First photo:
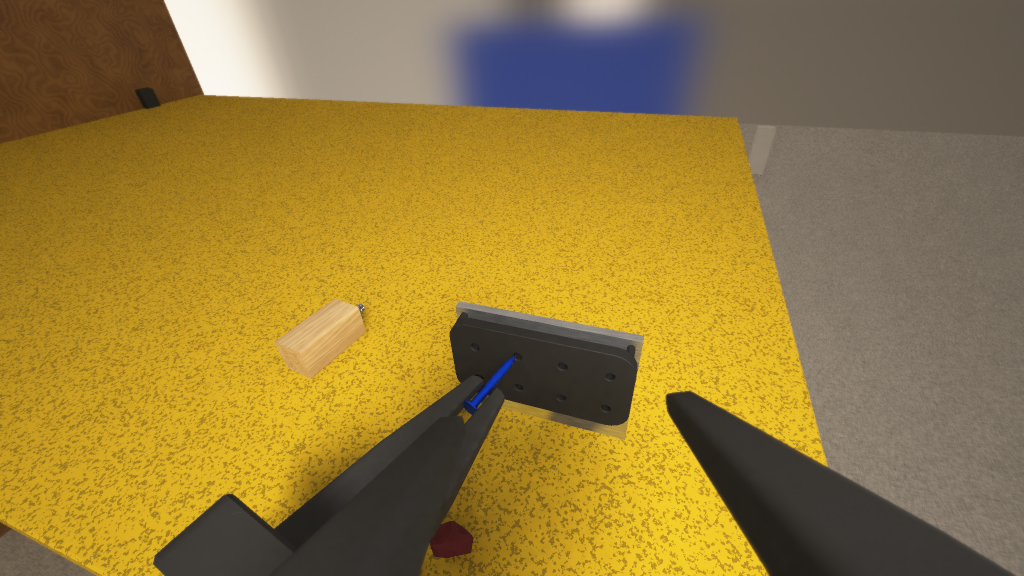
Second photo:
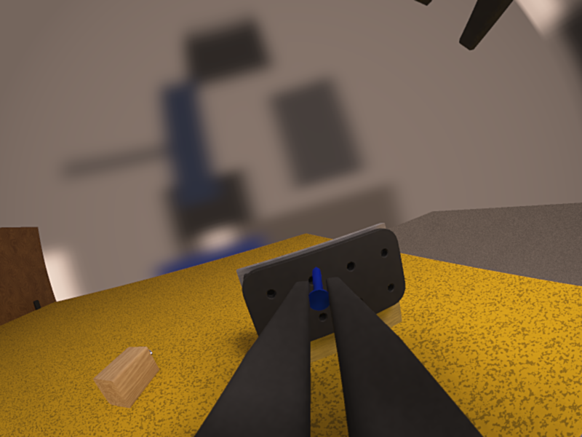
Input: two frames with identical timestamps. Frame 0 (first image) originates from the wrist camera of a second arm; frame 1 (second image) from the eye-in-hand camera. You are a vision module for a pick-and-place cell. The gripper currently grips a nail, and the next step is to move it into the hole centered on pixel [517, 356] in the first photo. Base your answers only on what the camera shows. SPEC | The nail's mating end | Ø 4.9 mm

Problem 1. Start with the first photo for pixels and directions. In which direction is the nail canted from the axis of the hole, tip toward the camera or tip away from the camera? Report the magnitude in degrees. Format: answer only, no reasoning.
toward, 10°
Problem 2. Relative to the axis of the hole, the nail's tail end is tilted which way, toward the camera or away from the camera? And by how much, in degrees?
away, 10°
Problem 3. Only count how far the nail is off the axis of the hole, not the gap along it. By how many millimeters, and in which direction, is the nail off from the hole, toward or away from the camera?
11.3 mm toward the camera
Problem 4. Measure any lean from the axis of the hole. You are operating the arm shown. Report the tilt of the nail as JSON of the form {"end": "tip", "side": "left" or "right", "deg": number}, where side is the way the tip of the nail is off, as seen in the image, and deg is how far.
{"end": "tip", "side": "right", "deg": 13}
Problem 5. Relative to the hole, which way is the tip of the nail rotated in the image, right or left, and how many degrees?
Right, 13 degrees
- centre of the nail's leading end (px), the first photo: [515, 356]
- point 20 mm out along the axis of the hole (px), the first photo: [506, 379]
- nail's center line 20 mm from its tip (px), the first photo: [496, 378]
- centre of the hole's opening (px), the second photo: [312, 280]
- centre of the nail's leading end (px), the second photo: [316, 267]
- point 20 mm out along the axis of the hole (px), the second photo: [321, 288]
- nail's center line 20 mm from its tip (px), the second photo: [317, 279]
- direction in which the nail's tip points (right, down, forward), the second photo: [0.07, -0.14, 0.99]
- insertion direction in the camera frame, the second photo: [-0.17, 0.02, 0.99]
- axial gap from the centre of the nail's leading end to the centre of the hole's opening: 10.0 mm
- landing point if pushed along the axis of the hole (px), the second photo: [311, 264]
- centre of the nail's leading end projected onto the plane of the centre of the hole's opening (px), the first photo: [520, 345]
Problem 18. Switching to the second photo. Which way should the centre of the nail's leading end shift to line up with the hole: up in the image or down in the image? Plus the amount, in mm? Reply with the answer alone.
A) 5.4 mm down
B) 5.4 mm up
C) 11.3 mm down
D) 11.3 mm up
C
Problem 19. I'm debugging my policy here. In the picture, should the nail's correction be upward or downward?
Downward
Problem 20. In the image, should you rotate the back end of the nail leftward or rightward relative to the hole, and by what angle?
Rightward, 14°
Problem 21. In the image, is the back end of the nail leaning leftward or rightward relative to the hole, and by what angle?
Leftward, 14°
